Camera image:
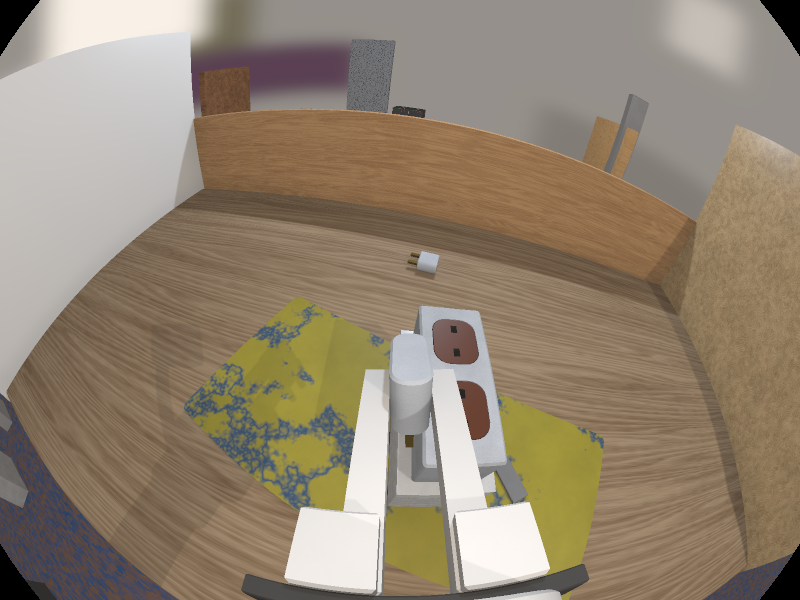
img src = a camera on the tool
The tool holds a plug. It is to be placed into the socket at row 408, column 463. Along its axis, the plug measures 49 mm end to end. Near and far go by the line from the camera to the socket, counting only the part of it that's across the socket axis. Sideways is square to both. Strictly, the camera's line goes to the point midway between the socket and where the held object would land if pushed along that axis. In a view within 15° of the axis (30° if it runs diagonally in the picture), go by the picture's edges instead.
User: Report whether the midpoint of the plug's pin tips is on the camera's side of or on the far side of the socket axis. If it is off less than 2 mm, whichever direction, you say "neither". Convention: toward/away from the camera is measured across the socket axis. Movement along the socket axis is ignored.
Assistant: camera's side
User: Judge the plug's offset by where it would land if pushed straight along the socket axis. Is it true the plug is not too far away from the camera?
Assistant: Yes
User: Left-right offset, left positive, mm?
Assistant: 22.3 mm
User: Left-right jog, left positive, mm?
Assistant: -22.3 mm
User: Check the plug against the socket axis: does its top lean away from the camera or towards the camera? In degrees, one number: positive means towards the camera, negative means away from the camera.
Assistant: -16
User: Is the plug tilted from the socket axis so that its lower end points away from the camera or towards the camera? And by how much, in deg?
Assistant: 16° towards
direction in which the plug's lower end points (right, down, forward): [0.00, 0.93, 0.38]
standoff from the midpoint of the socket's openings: 12.1 mm
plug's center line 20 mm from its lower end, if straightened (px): (414, 413)
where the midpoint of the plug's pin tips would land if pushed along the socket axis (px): (405, 435)
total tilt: 22°
